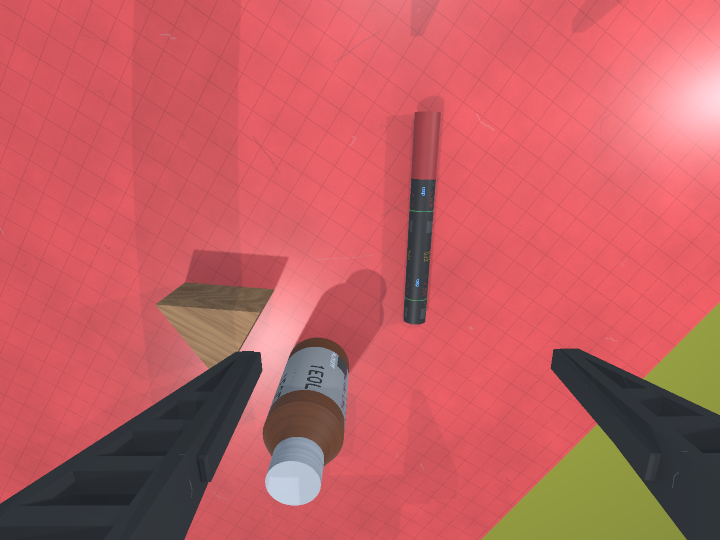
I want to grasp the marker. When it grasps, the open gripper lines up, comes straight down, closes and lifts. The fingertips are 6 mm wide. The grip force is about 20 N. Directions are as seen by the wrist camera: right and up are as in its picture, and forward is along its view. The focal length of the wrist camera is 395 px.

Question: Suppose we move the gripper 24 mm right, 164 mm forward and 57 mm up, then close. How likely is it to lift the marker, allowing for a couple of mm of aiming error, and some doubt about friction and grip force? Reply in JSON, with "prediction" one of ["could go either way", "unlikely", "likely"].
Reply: {"prediction": "likely"}
